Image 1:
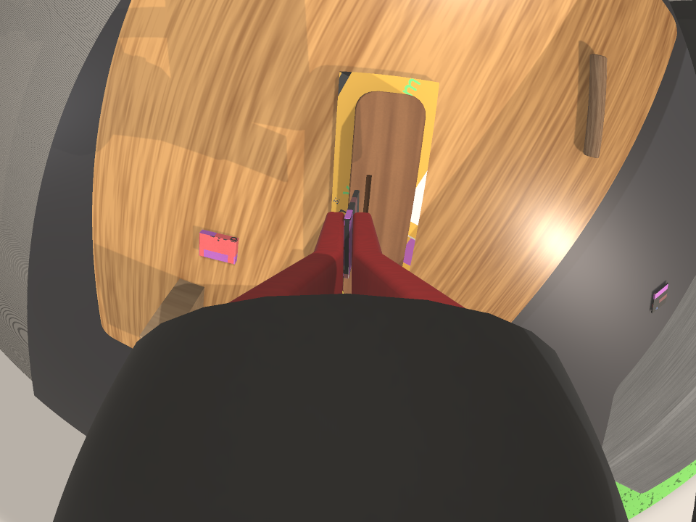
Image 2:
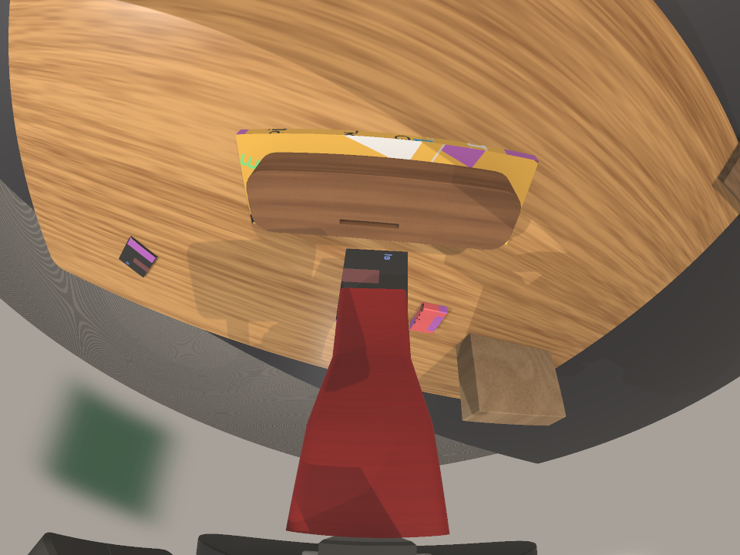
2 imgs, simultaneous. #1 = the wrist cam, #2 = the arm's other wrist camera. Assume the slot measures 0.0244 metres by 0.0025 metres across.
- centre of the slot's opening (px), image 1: (366, 199)
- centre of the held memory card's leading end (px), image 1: (356, 215)
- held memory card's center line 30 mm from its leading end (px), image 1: (347, 247)
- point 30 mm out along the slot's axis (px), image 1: (370, 226)
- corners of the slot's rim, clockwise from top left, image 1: (366, 174), (371, 175), (367, 223), (361, 223)
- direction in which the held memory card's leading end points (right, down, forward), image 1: [0.12, -0.50, 0.86]
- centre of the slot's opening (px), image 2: (369, 223)
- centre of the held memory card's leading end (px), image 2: (376, 251)
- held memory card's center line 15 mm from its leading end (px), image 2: (374, 282)
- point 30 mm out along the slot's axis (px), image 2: (363, 277)
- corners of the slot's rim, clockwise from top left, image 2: (339, 219), (399, 224), (398, 228), (339, 224)
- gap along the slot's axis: 11 mm
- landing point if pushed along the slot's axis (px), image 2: (378, 233)
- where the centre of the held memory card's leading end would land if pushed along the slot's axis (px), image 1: (355, 206)
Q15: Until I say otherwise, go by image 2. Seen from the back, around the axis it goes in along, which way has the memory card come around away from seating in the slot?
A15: Counterclockwise
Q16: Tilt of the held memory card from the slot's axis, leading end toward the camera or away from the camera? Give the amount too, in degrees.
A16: toward, 7°
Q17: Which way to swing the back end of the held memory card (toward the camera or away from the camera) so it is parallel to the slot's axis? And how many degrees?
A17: toward, 7°
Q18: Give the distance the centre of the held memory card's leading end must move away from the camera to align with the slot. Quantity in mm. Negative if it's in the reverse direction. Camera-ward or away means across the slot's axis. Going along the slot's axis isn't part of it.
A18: -5
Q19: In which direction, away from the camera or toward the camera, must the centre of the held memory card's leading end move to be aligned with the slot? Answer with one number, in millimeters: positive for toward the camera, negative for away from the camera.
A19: 5
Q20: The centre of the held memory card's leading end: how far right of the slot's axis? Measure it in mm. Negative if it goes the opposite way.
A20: 4
